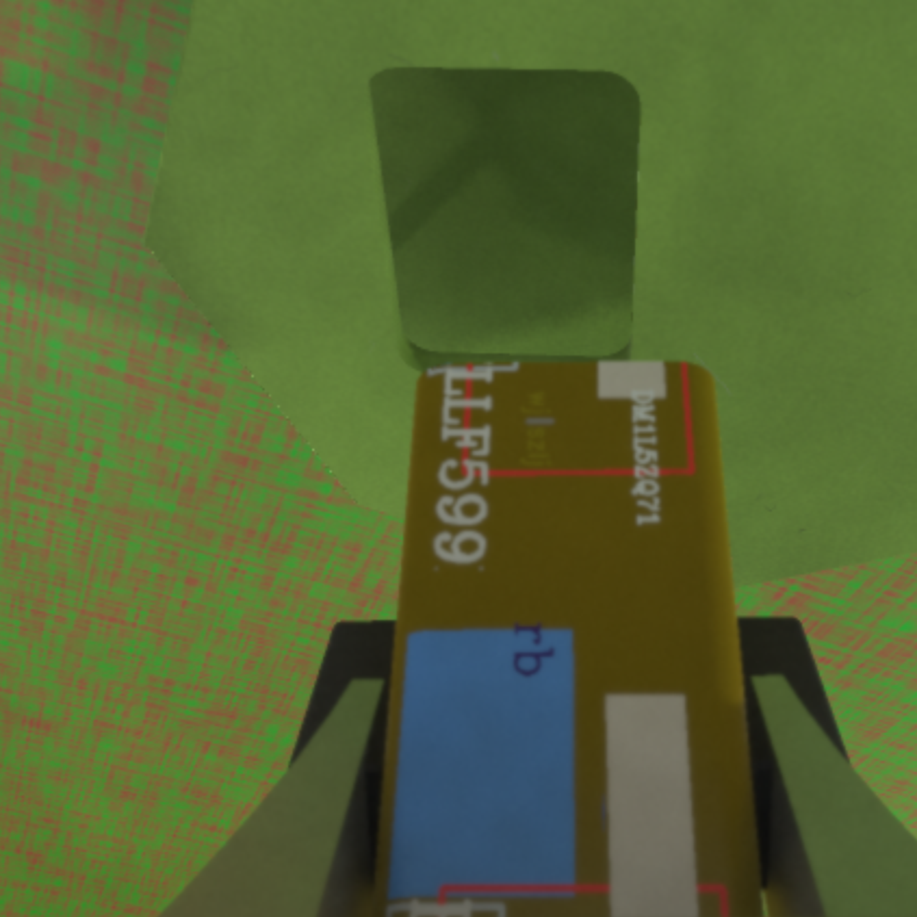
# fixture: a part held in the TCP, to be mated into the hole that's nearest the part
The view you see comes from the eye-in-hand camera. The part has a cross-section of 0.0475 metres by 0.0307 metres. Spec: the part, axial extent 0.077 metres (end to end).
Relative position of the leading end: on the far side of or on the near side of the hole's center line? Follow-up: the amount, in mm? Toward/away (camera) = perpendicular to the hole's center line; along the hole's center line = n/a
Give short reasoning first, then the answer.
Leading end at (567, 485), hole at (507, 239)
Gap along the axis ≈ 30.9 mm
Pushed straight in, it lands at (578, 306)
Its miss has a component of 59.9 px to the far side
Scale that way ≈ 5.93 px/mm
Offset = 59.9 / 5.93 = 10.1 mm
=> Far side, 10.1 mm
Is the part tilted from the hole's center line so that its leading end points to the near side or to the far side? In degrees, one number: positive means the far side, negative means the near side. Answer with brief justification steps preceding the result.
Leading end at (567, 485)
30 mm back along its center line: (568, 736)
If it were straight, that would be at (551, 717)
The difference has a component of 19.6 px to the far side
At about 5.16 px/mm, that's 19.6 / 5.16 = 3.8 mm
Its back end leans asin(3.8 / 30) = 7° that way, so its leading end points to the near side
=> -7
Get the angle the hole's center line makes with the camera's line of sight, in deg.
39 degrees
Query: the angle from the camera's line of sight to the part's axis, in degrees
57 degrees
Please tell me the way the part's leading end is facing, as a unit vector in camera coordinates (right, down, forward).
[0.01, -0.80, 0.60]
